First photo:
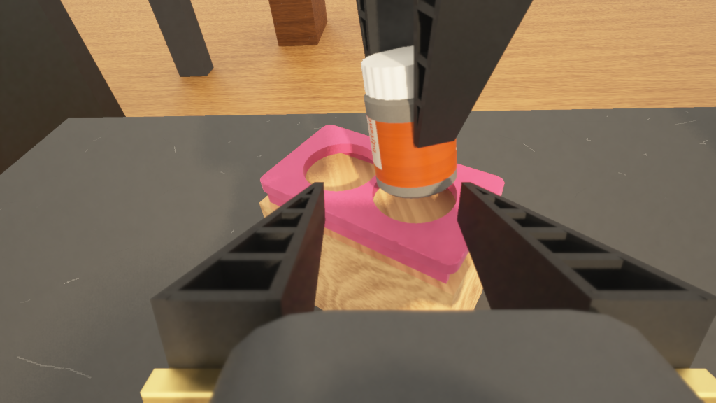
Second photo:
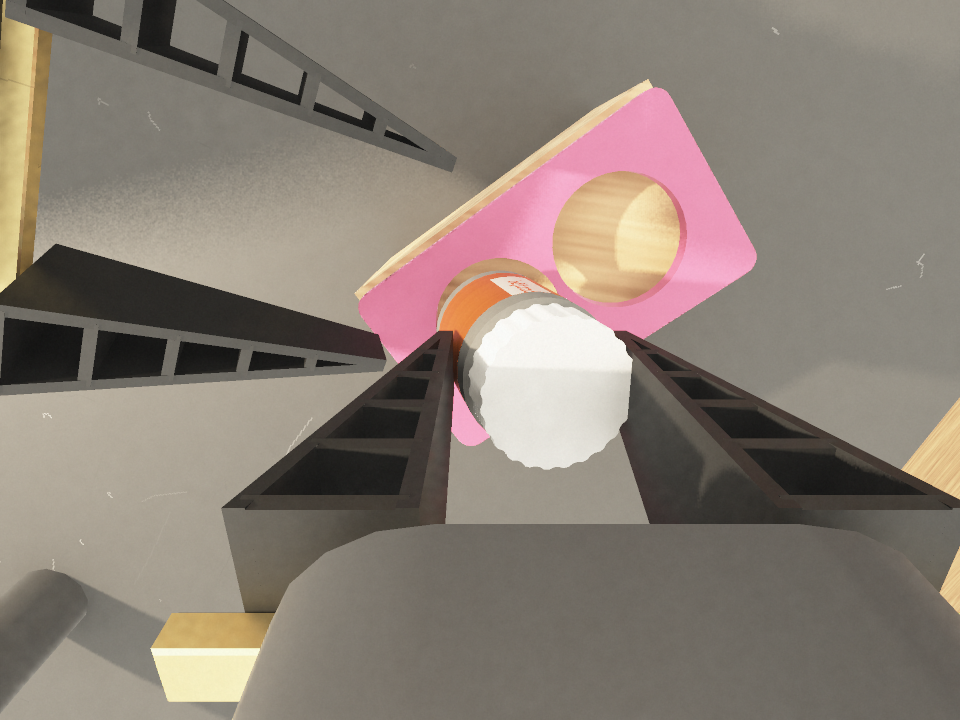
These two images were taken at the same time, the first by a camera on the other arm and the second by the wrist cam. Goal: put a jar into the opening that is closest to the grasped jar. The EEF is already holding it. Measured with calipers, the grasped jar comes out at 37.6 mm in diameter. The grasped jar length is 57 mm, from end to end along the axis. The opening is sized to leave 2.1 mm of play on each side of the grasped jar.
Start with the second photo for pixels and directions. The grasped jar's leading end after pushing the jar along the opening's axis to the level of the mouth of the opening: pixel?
(494, 322)

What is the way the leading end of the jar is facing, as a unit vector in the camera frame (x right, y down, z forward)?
[-0.22, -0.30, 0.93]

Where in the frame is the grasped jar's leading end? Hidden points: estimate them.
(495, 330)

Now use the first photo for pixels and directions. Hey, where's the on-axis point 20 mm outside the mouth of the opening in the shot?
(415, 160)

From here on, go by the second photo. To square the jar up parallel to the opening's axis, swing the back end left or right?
left

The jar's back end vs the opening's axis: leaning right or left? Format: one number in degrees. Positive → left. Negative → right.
-12.8

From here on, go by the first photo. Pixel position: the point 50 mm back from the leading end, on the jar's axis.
(406, 72)

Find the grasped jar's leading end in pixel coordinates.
(416, 179)

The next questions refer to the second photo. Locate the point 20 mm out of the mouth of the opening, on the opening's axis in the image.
(502, 339)

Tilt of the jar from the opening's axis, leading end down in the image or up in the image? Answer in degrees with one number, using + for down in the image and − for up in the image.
+0.4

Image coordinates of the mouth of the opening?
(500, 322)

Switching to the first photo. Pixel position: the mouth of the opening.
(414, 192)

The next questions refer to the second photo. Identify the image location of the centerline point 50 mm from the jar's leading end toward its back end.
(549, 384)

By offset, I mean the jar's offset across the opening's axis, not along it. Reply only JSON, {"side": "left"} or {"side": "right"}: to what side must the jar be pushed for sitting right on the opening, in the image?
{"side": "right"}

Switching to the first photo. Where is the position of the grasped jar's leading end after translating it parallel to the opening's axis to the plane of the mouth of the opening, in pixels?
(415, 194)

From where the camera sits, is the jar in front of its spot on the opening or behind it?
in front

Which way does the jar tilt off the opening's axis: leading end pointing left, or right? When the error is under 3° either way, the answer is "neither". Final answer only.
right

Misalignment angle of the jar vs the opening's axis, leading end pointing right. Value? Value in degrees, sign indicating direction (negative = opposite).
+6.4

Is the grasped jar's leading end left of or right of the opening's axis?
right

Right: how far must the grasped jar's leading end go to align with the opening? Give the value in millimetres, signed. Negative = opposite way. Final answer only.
-1
